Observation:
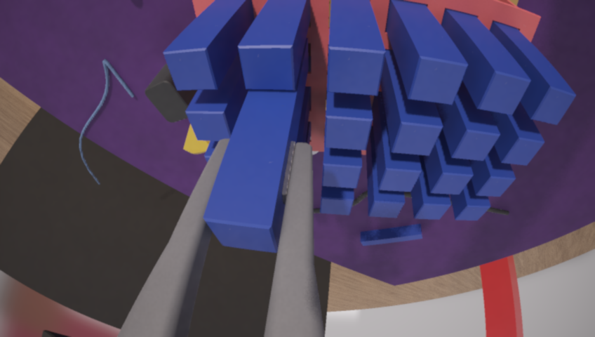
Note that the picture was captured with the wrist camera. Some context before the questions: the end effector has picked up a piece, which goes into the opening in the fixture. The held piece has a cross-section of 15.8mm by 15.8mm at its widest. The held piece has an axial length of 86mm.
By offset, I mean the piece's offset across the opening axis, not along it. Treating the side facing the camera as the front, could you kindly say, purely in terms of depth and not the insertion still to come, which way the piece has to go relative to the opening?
Toward the back

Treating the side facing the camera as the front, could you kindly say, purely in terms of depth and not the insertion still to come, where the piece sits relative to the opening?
In front of it
